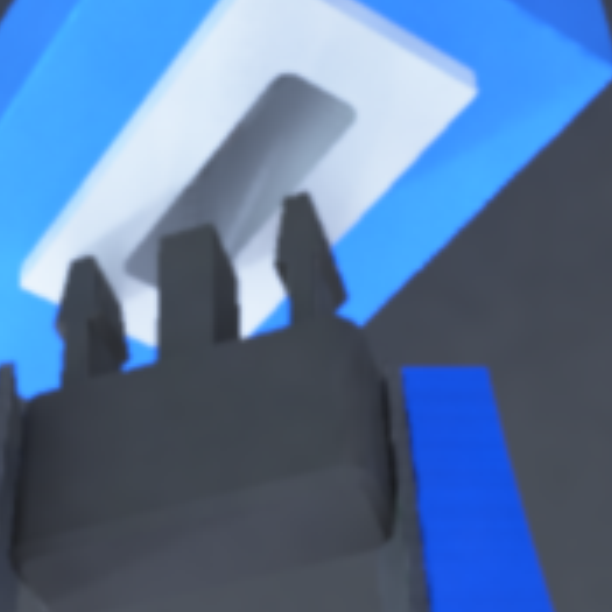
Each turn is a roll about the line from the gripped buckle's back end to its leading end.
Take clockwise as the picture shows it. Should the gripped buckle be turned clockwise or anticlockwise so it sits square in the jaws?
clockwise
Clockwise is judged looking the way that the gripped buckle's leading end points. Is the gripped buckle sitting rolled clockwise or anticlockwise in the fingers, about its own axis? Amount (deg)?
20.6° anticlockwise
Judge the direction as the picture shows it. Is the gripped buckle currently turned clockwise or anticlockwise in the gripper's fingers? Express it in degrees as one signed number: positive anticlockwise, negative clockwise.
+20.6
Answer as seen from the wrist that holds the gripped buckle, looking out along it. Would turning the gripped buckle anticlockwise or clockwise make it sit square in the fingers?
clockwise
